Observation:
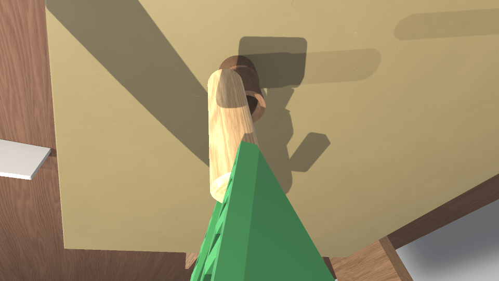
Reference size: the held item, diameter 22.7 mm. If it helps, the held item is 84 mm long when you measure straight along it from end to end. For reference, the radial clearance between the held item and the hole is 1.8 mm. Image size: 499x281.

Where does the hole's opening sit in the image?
(245,108)

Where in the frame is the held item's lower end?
(225,83)

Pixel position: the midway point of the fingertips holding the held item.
(237,168)

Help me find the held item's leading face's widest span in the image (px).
28 px

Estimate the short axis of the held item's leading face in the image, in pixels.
25 px

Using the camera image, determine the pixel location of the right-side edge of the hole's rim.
(260,106)

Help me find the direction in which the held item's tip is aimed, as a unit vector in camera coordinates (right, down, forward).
[-0.15, -0.68, 0.71]

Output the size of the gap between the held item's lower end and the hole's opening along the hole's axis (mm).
18.3 mm

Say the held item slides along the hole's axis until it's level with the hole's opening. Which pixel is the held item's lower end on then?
(223,71)

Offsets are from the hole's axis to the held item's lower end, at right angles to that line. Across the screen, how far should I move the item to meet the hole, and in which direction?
11.0 mm to the right

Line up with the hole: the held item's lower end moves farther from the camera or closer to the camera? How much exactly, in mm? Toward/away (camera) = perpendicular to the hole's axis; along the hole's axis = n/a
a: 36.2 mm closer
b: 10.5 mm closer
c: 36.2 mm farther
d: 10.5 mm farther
c

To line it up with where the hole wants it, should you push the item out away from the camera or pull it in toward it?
Push out
